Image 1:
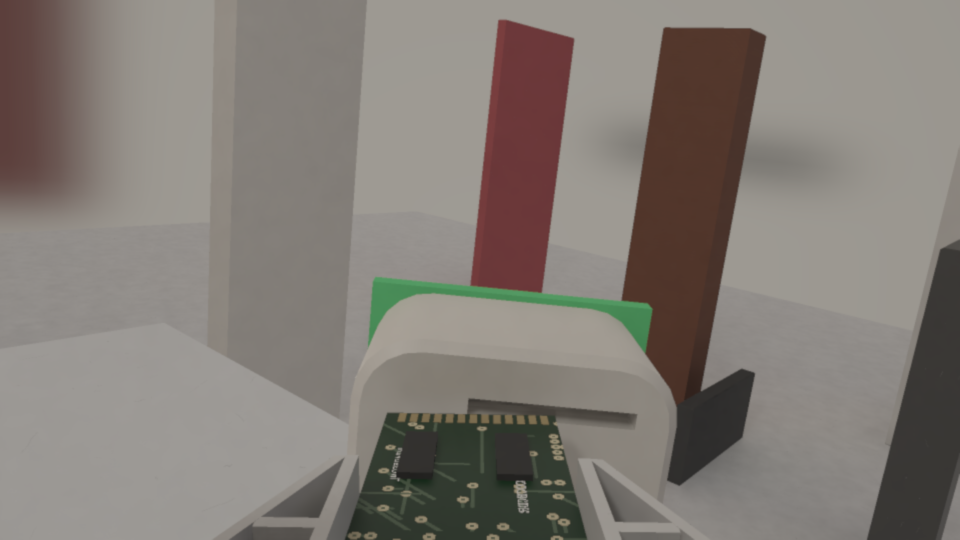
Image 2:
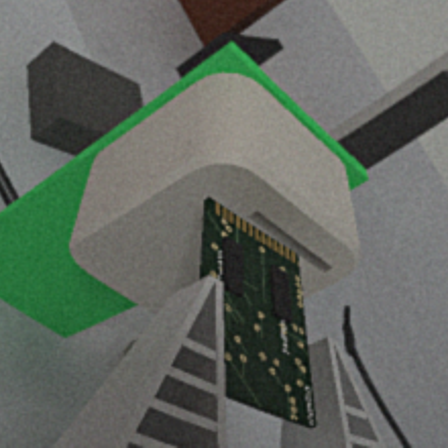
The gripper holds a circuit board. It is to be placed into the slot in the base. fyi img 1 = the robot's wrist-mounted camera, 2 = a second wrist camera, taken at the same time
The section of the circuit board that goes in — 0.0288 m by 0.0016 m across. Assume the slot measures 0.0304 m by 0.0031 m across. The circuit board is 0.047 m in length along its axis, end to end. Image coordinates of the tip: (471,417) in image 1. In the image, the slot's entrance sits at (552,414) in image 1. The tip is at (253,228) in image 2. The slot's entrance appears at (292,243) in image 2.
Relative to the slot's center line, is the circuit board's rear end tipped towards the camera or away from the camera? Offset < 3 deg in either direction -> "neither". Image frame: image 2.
neither
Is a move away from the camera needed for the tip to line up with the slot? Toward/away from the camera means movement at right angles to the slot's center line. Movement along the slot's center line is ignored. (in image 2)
yes
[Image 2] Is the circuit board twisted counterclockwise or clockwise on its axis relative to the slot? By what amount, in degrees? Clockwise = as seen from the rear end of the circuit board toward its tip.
4.8 deg counterclockwise
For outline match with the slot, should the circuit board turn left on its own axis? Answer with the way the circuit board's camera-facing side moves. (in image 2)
no
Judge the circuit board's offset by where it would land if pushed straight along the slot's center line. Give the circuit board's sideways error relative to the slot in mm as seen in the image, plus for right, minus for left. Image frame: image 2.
-9.2 mm
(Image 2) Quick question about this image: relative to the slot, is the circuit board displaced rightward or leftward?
It's displaced leftward.
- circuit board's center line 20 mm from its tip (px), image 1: (469,472)
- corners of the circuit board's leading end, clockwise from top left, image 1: (387,411), (554,415), (554,423), (387,420)
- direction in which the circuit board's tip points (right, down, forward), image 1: [0.00, -0.19, 0.98]
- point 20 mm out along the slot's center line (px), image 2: (297,308)
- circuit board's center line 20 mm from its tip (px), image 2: (255,295)
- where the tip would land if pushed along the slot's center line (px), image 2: (253,215)
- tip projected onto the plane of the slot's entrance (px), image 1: (471,408)
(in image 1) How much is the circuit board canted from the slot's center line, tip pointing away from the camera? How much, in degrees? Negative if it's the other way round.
1.9
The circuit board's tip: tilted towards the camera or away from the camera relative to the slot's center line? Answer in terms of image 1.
away
